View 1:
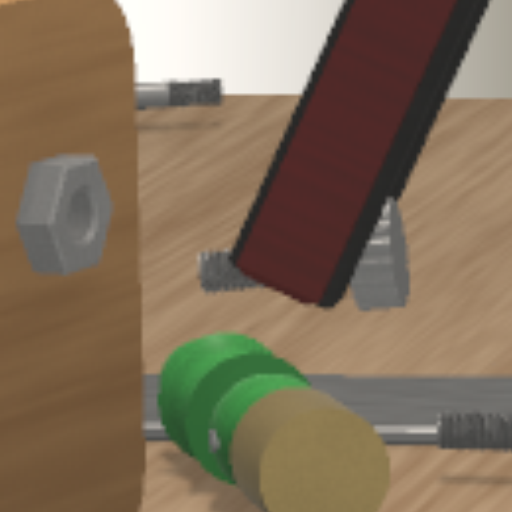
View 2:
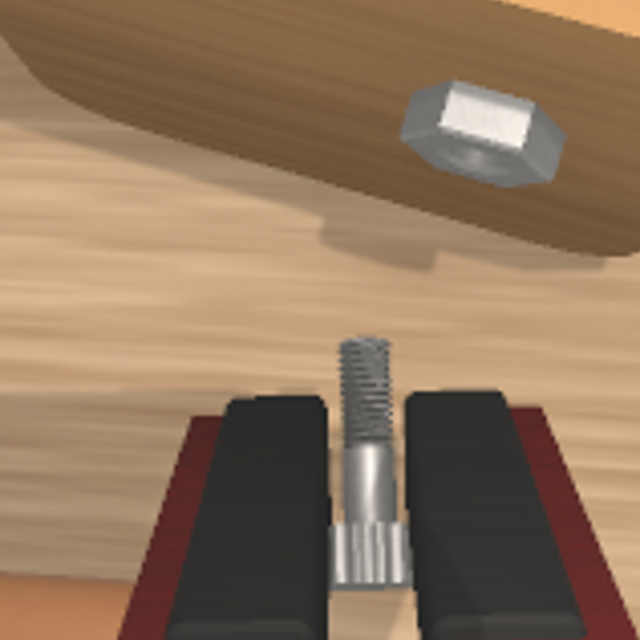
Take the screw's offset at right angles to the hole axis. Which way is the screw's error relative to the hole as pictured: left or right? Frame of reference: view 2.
Left
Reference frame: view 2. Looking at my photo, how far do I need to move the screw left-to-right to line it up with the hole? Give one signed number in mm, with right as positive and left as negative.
+4.9 mm
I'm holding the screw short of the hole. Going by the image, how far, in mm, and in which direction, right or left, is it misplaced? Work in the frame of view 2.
4.9 mm, left
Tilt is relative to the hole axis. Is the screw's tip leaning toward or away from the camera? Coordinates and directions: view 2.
It's leaning away from the camera.
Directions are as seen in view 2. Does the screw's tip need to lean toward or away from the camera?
It needs to lean toward the camera.
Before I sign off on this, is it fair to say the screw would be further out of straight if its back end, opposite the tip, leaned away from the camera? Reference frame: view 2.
No
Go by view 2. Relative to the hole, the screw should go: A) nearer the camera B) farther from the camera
A
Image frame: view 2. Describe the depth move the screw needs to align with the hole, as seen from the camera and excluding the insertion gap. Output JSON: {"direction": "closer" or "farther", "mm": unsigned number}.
{"direction": "closer", "mm": 4.7}
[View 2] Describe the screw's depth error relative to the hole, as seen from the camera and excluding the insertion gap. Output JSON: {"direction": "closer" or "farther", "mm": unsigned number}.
{"direction": "farther", "mm": 4.7}
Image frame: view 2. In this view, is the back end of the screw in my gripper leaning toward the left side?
No
